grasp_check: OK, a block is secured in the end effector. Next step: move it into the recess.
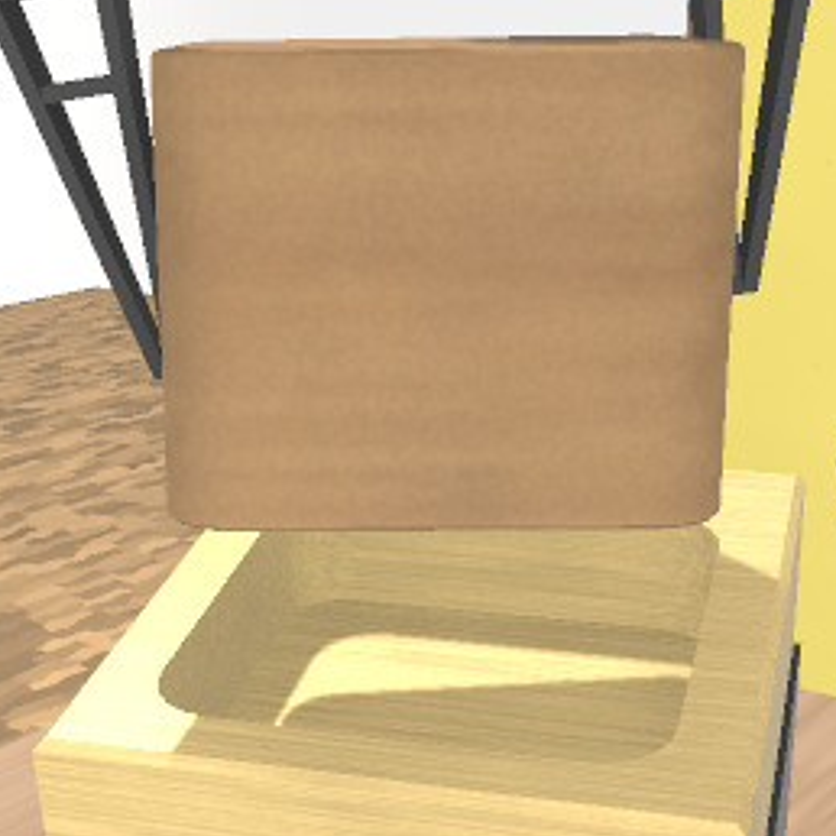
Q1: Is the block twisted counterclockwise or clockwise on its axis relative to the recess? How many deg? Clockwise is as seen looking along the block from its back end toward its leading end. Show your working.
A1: Across its leading end, its midline runs from [186, 464] to [684, 461]
Matched to the recess, that would run from [201, 448] to [686, 478]
So it's rolled about 16° counterclockwise
Answer: counterclockwise, 16 deg
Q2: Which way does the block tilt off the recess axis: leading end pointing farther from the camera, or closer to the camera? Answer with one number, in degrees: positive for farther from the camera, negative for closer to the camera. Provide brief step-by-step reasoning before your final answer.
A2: If it were straight, the block would be seen about 65° from end-on
It's seen about 76° from end-on
Its back end leans 76 - 65 = 11° farther from the camera, so its leading end points closer to the camera
Answer: -11
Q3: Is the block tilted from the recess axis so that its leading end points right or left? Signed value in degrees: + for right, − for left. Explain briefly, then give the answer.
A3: Leading end at [434, 462]
30 mm back along its center line: [436, 177]
If it were straight, that would be at [425, 187]
The difference has a component of 10.8 px right
At about 9.96 px/mm, that's 10.8 / 9.96 = 1.1 mm
Its back end leans asin(1.1 / 30) = 2° that way, so its leading end points left
Answer: -2
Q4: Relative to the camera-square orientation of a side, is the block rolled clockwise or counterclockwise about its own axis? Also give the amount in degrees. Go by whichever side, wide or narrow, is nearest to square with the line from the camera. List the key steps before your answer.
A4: Across its leading end, its midline runs from [186, 464] to [684, 461]
Square to the camera, that would run from [187, 462] to [685, 463]
So it's rolled about 2° counterclockwise
Answer: counterclockwise, 2 deg
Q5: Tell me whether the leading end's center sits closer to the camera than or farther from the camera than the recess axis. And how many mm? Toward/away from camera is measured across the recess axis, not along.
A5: farther, 0.5 mm
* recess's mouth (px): [452, 606]
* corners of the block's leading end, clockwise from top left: [206, 411], [646, 407], [733, 530], [159, 533]
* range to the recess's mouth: 20.1 cm
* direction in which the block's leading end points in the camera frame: [0.01, 0.95, 0.30]
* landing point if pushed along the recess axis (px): [438, 604]
